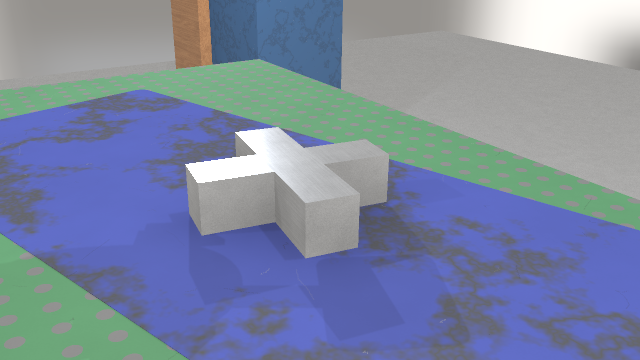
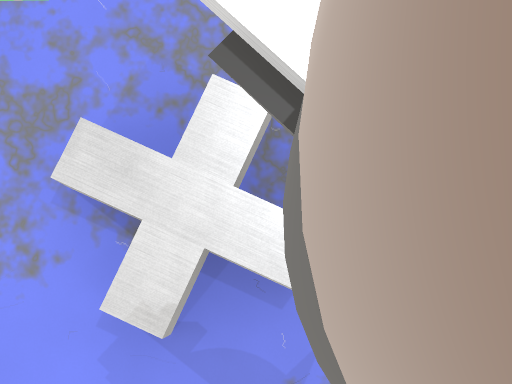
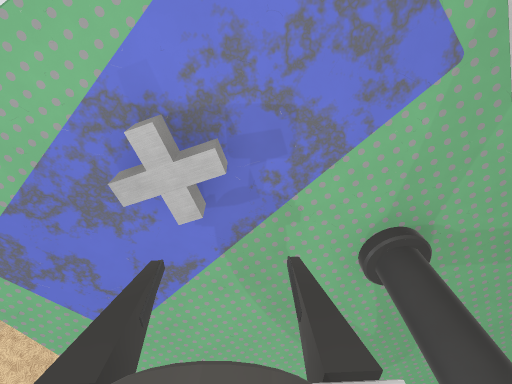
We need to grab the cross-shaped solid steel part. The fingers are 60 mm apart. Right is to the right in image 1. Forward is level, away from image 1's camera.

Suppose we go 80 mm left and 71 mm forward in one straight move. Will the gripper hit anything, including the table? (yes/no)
no
